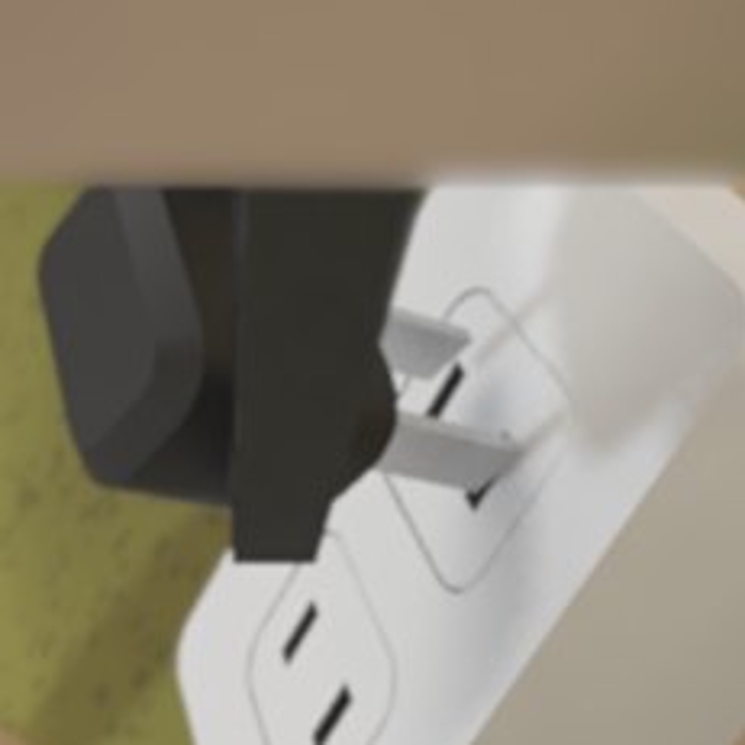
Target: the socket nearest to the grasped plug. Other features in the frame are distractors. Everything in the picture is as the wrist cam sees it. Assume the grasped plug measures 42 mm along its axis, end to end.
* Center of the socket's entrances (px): (465, 433)
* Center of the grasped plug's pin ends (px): (474, 410)
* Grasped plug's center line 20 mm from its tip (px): (309, 366)
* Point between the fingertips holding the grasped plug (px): (263, 382)
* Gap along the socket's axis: 1.9 mm
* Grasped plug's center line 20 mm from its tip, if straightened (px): (284, 346)
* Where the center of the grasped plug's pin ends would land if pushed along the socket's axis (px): (490, 415)
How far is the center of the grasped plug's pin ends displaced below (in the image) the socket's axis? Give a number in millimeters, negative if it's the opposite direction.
-2.3
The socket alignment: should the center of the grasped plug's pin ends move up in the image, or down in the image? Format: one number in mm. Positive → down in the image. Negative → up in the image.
2.3
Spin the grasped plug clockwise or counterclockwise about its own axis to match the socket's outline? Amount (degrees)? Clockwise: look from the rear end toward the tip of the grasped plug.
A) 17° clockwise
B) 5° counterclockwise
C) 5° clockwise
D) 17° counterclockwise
D
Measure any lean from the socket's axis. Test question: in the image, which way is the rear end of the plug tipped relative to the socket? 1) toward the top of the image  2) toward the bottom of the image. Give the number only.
2
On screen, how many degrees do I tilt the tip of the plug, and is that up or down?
3°, down
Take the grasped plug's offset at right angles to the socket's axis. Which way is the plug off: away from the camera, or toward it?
toward
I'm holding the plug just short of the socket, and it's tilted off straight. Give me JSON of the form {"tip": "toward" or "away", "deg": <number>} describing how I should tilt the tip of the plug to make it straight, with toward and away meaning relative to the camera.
{"tip": "toward", "deg": 13}
